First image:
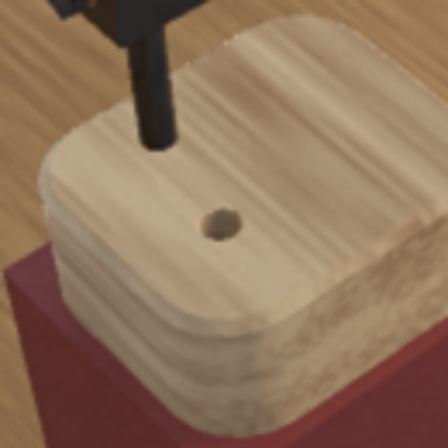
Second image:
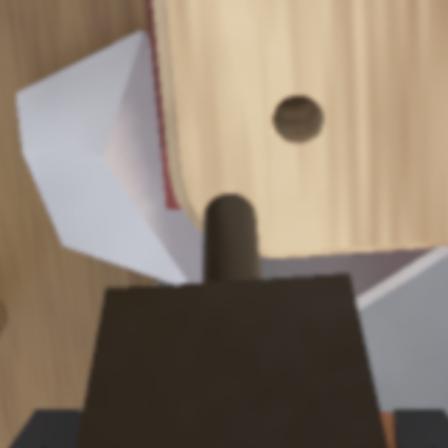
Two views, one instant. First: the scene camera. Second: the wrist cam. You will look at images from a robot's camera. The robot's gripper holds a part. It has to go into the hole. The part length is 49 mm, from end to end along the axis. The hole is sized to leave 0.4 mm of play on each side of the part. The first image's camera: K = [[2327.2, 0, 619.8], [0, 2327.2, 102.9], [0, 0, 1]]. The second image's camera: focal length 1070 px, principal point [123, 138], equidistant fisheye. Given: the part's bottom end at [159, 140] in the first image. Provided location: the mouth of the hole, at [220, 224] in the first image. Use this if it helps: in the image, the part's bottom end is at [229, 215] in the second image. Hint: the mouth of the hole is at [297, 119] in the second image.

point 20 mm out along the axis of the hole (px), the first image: [206, 120]
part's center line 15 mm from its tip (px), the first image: [147, 55]
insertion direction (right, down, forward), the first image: [-0.02, 0.71, 0.70]
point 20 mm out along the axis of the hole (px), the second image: [310, 190]
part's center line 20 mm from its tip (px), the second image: [232, 328]
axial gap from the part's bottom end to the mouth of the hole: 22.4 mm
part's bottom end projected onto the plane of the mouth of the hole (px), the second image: [229, 131]
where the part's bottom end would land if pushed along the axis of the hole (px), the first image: [178, 256]
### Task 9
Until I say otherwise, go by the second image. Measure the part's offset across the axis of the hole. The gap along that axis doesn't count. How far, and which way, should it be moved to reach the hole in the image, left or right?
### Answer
7.8 mm right
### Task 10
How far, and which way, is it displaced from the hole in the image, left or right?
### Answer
7.8 mm left
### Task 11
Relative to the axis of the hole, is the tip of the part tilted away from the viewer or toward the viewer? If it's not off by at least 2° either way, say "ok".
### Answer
ok
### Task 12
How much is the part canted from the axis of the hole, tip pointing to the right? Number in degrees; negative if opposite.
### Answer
-1
